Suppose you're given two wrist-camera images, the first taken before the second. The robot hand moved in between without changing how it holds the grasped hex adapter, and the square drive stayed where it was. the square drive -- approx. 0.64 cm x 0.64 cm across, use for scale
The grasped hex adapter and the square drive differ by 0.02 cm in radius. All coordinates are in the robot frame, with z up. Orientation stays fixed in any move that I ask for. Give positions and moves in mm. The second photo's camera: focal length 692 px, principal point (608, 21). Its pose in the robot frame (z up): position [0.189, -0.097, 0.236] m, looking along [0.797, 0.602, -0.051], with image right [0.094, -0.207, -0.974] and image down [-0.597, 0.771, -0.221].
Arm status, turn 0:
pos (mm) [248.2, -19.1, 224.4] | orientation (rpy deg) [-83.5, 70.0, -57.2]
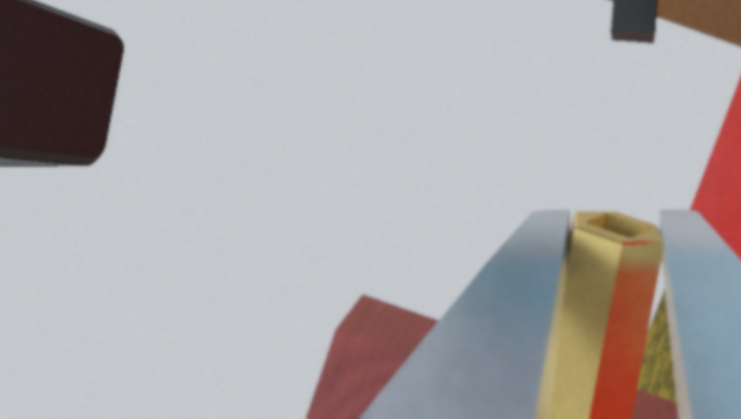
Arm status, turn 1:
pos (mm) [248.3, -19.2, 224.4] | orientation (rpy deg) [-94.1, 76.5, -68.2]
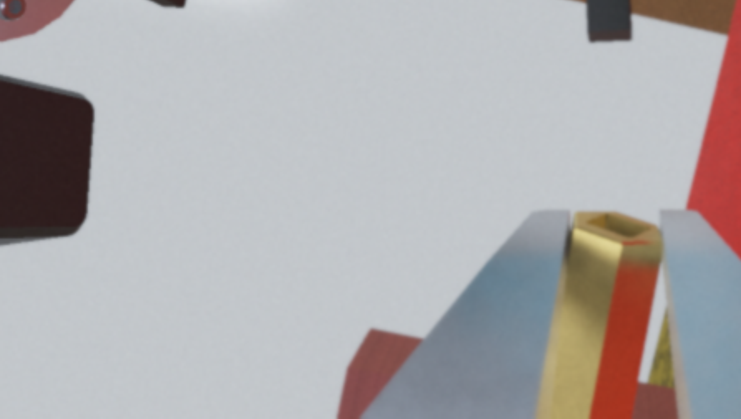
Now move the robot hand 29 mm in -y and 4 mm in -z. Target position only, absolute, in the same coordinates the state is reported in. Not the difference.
[248.3, -48.2, 220.4]
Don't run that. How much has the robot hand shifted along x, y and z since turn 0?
[0.1, -0.1, 0.0]
